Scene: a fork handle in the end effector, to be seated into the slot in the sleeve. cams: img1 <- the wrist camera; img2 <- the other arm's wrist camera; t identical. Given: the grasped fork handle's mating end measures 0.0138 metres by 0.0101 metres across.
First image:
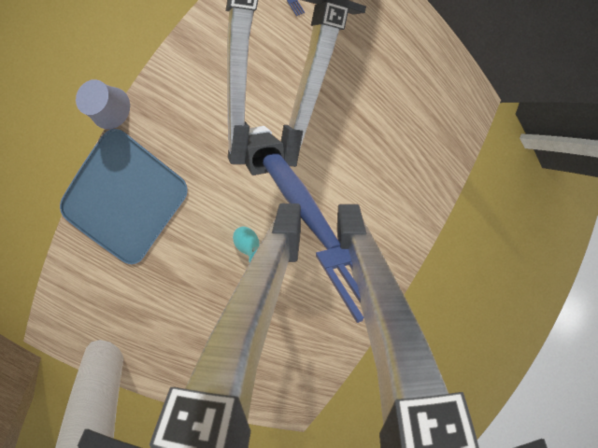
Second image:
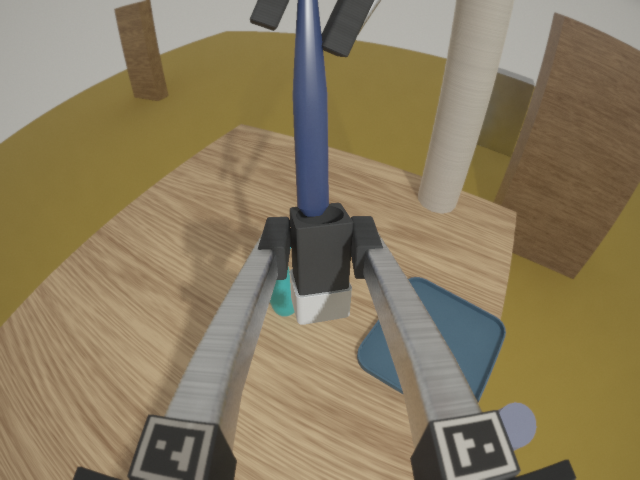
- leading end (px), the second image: [313, 213]
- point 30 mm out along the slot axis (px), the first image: [279, 173]
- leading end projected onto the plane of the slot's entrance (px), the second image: [313, 214]
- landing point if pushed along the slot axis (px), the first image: [271, 159]
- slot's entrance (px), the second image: [320, 214]
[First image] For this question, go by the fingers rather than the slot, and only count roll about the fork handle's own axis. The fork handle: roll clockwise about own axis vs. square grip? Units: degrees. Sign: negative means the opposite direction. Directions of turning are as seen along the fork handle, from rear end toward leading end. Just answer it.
3
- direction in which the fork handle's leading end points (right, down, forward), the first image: [-0.34, -0.55, 0.77]
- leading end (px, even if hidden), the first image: [271, 159]
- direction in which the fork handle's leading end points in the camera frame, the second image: [0.02, 0.90, 0.44]
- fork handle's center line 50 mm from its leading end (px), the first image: [295, 192]
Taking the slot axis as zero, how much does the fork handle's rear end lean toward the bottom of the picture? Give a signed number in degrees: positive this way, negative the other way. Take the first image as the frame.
5
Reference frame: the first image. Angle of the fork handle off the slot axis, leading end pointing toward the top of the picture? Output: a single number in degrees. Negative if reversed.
5
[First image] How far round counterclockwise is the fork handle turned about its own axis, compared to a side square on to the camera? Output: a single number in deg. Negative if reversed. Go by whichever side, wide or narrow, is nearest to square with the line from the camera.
-31
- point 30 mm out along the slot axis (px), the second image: [320, 148]
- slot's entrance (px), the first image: [267, 159]
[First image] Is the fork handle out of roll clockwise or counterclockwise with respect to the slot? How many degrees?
clockwise, 2°
